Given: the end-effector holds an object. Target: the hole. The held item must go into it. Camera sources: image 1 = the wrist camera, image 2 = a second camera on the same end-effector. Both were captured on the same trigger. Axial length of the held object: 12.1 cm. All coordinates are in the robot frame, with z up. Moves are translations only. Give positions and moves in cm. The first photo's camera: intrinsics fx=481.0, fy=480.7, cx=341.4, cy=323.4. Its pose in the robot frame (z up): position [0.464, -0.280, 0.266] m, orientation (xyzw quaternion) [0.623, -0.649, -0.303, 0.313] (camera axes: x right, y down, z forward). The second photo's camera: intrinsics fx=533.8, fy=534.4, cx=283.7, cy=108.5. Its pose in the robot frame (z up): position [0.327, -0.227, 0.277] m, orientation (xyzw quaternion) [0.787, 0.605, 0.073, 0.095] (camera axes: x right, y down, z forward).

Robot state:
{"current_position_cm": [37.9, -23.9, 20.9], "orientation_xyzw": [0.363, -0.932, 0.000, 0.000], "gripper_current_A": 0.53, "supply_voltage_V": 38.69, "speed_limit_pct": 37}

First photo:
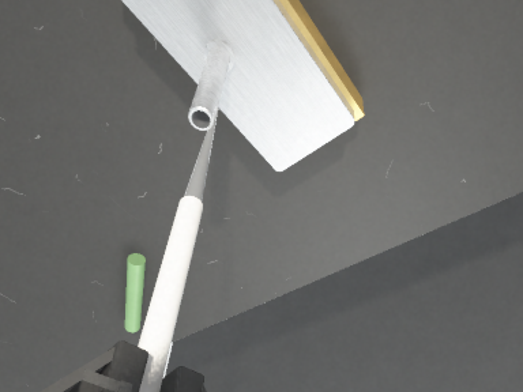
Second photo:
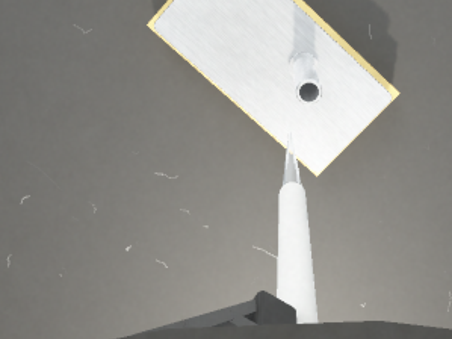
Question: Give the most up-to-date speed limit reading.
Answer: 37%

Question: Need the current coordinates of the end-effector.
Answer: [37.9, -23.9, 20.9]
